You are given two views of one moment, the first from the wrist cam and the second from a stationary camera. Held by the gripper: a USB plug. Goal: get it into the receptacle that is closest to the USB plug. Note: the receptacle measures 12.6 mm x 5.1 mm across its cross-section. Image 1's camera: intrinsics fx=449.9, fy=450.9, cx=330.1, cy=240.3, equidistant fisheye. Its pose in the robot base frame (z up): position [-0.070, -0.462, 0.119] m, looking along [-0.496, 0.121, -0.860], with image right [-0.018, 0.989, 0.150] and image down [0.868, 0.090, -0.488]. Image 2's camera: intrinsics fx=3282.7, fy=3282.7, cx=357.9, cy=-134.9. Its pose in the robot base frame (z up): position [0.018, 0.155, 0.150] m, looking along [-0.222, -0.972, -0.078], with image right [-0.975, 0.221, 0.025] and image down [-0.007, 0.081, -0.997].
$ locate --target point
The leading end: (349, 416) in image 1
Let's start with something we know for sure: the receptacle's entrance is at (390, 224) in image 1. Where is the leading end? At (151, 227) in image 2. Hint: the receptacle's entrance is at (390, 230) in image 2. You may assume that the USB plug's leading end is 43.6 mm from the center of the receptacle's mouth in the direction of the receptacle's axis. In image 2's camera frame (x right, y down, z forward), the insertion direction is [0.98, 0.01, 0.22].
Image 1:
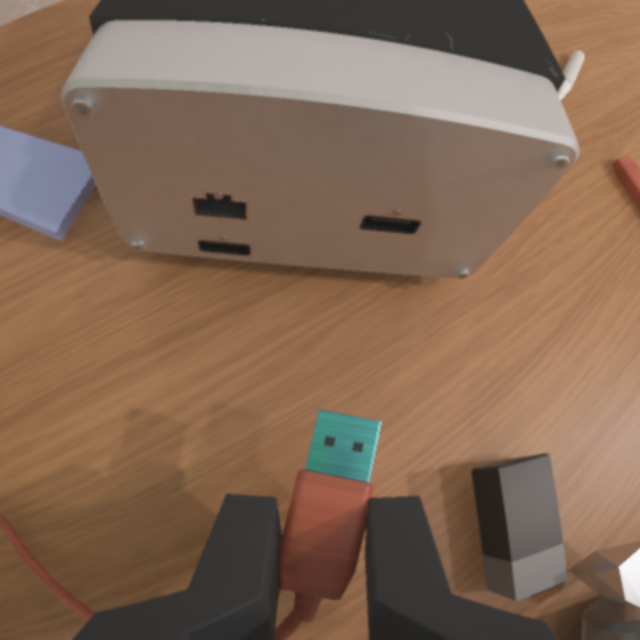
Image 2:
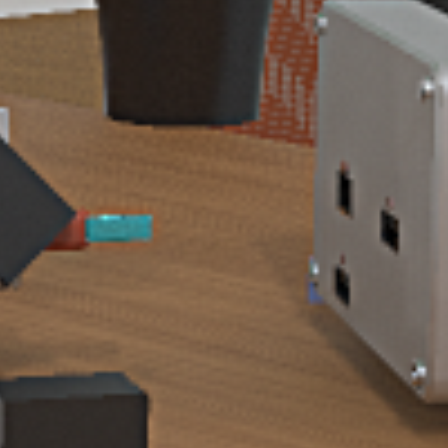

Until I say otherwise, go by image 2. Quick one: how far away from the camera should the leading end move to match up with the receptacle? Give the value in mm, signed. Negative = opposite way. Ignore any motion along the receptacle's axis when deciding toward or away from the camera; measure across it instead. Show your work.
Image 2: leading end at (151, 227), receptacle at (390, 230)
Image 1: leading end at (349, 416), receptacle at (390, 224)
Let g be the gap along the axis, d the offset away from image 2's camera, and s the offset downward in image 2
s ≈ -1.5 mm
In image 2 it looks 44.6 mm out along the axis: 0.97 g + 0.23 d = 44.6
In image 1 it looks -9.2 mm across the axis (right is positive): -0.99 d - 0.1 s = -9.2
Solving: g = 43.7 mm, d = 9.4 mm
=> -9.4

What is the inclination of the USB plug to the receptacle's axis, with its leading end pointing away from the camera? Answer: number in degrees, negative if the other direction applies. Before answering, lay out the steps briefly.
If it were straight, the USB plug would be seen about 81° from end-on
It's seen about 92° from end-on
Its rear end leans 92 - 81 = 11° farther from the camera, so its leading end points closer to the camera
=> -11

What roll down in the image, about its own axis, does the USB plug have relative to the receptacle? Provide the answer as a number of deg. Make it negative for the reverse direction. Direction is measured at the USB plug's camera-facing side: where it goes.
-10
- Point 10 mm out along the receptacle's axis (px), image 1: (392, 263)
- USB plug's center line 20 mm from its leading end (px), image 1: (327, 516)
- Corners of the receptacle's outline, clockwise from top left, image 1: (366, 216), (419, 221), (412, 233), (361, 228)
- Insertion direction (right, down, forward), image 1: [0.02, -0.87, 0.50]
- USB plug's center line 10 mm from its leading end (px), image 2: (98, 228)
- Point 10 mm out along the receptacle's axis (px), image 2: (337, 231)
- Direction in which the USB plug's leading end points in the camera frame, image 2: [1.00, -0.03, 0.03]
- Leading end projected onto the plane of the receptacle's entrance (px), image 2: (378, 223)
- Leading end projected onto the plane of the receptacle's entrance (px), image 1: (350, 221)

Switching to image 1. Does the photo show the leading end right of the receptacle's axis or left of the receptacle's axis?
Left

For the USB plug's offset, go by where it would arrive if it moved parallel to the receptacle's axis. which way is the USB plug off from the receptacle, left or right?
left
